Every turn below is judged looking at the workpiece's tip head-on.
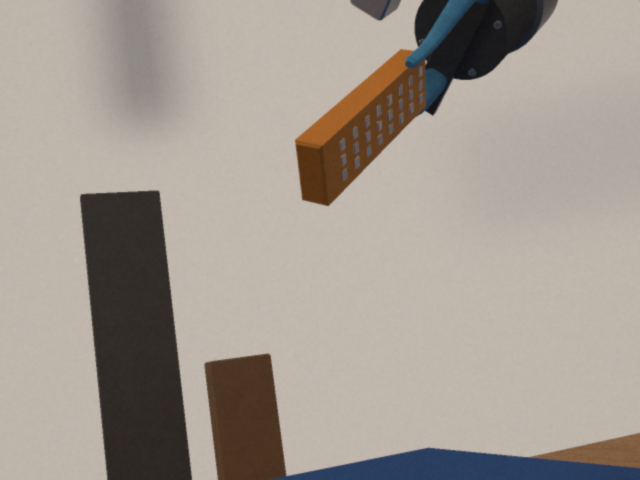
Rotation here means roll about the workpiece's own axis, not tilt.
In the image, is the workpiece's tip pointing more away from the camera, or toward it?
Toward

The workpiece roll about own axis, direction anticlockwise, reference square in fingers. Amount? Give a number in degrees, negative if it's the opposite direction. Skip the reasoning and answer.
25
